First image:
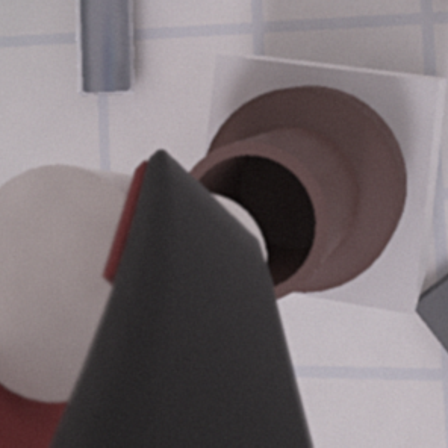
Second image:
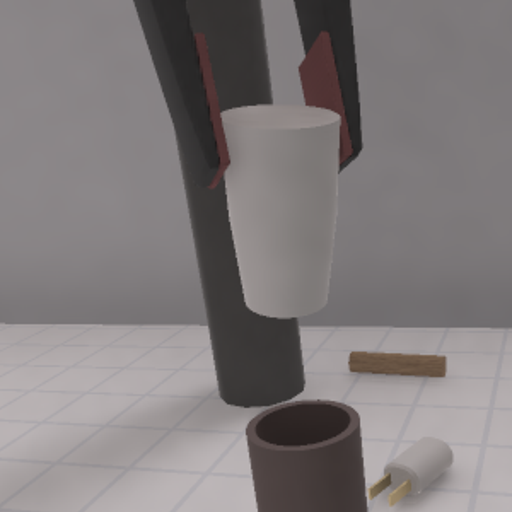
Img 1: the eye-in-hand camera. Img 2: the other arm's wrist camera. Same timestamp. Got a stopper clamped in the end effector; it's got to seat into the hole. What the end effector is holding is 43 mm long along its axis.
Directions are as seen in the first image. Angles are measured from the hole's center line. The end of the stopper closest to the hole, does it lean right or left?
It leans right.

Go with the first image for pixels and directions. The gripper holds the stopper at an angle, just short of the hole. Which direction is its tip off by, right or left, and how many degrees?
Right, 8.1 degrees

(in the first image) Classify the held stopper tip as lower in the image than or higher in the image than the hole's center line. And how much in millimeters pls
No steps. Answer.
0.8 mm lower

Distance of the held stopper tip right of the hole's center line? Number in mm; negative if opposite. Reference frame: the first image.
0.8

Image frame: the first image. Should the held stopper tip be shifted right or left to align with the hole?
Left

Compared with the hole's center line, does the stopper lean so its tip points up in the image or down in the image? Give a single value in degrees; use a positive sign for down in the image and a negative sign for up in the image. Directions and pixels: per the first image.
7.5
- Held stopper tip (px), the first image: (205, 261)
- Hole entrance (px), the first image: (249, 222)
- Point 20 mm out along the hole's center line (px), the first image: (222, 240)
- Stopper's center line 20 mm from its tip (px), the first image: (145, 268)
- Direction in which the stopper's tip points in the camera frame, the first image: [0.36, 0.20, 0.91]
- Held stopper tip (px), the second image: (286, 299)
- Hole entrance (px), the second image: (303, 423)
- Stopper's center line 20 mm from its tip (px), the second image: (283, 220)
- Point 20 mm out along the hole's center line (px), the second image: (294, 351)
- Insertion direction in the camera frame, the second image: [0.07, 0.93, 0.35]
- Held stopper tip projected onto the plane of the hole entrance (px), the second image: (301, 421)
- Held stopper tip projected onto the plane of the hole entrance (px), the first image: (254, 226)

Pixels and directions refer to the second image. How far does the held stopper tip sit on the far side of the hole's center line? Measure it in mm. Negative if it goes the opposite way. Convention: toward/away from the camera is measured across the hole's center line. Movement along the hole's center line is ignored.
1.1
